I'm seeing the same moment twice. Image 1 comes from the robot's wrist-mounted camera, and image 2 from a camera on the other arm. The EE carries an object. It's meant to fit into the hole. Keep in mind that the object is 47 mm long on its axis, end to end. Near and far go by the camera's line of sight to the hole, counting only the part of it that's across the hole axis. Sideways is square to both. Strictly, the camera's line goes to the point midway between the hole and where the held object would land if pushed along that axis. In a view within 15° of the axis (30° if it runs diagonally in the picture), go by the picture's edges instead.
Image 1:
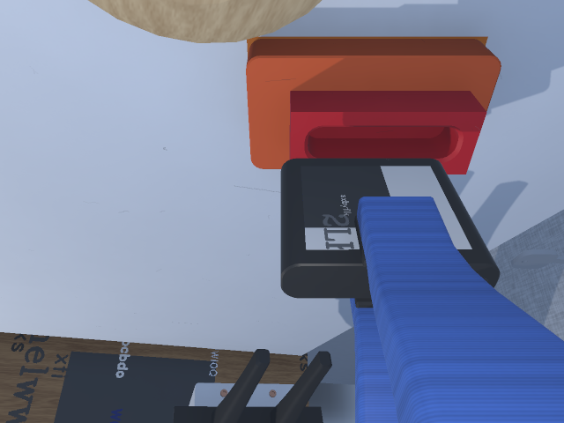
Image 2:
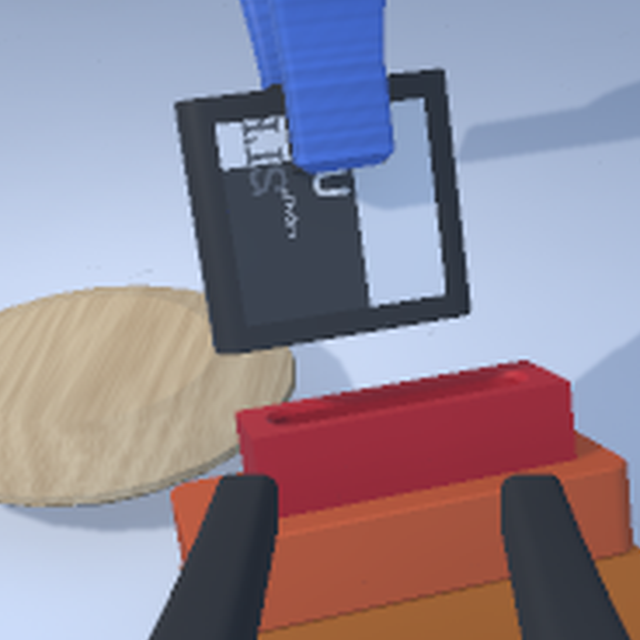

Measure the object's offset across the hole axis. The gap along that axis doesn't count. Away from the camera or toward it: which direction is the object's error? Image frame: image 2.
Toward the camera.
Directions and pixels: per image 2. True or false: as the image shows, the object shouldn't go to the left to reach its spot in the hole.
True
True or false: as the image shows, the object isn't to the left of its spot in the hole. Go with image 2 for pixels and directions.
False
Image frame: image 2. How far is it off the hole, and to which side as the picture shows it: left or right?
9.2 mm to the left
